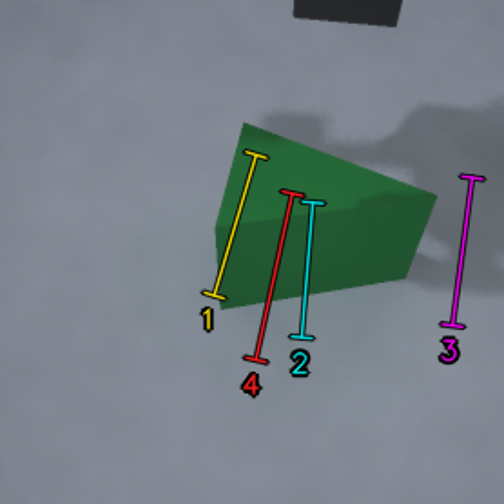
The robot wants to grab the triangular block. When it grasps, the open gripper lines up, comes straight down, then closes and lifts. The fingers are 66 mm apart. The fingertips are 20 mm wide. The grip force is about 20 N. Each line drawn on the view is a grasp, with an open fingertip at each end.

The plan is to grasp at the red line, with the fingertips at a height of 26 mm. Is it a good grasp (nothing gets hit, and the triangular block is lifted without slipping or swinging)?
No
